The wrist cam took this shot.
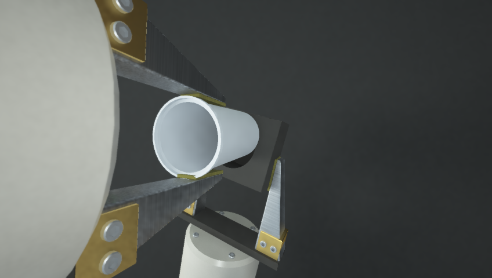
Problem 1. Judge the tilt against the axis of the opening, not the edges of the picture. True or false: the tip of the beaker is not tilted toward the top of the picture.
False
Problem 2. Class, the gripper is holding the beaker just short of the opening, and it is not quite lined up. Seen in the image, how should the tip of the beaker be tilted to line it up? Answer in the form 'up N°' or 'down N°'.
down 4°
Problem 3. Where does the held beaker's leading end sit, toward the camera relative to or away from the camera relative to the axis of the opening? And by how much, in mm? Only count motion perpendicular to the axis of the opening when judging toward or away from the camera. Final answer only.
toward, 4.4 mm
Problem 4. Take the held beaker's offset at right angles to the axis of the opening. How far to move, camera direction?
4.4 mm away from the camera.
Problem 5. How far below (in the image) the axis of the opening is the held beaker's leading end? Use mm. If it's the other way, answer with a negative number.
-7.0
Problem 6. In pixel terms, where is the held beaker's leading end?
(237, 134)
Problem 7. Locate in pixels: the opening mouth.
(232, 143)
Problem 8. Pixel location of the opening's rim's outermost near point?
(255, 145)
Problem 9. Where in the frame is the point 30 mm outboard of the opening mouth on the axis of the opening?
(208, 143)
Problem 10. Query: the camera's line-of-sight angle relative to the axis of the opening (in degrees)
27°
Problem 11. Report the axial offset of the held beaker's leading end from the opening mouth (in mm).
1.8 mm
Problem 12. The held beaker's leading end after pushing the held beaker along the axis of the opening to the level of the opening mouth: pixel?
(238, 134)
